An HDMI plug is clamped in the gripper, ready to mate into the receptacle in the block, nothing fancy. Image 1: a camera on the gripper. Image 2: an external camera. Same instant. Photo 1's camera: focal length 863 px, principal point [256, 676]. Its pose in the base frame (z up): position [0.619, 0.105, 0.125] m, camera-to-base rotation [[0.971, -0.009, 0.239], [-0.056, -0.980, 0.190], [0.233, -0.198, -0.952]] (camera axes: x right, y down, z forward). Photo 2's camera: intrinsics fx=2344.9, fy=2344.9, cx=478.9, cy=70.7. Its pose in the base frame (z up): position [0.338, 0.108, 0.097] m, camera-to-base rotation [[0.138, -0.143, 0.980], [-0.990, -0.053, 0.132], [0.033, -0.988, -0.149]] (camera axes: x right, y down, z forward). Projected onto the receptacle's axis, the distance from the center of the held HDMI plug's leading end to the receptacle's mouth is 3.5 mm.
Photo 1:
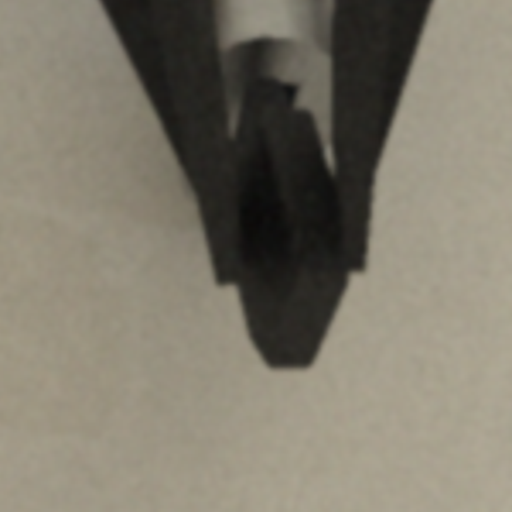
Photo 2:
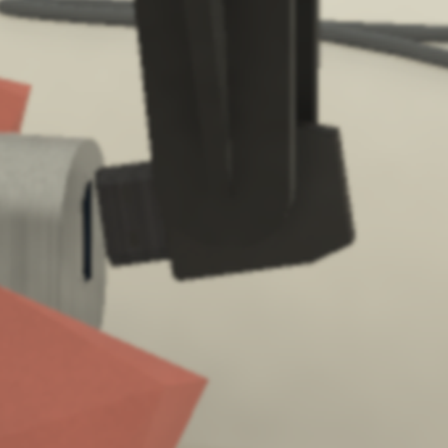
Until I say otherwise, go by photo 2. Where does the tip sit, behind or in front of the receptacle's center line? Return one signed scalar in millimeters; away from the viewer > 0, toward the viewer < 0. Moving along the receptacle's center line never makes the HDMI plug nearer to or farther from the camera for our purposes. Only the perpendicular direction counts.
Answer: -4.0

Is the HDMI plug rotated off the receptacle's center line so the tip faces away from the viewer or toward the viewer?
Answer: Toward

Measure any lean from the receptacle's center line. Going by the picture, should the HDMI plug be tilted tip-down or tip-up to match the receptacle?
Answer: tip-up

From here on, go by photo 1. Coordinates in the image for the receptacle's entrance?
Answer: [269, 125]

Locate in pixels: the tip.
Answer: [251, 126]

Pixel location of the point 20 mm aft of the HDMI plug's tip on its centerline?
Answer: [281, 237]

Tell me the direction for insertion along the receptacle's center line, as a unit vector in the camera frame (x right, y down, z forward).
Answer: [-0.06, -0.98, 0.19]

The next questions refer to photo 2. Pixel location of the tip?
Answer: [103, 218]

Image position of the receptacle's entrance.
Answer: [86, 232]

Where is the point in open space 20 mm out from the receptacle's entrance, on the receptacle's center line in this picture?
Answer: [224, 241]

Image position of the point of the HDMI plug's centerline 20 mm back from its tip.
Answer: [244, 199]

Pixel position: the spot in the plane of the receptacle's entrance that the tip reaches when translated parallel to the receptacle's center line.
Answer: [79, 217]

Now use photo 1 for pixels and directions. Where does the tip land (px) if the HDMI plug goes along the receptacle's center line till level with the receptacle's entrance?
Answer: [250, 104]

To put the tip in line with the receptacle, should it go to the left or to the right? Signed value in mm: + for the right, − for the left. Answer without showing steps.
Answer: 2.5

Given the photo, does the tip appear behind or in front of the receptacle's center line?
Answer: In front

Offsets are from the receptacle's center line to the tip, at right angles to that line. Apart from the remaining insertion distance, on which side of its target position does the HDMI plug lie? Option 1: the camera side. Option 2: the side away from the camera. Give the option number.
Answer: 1
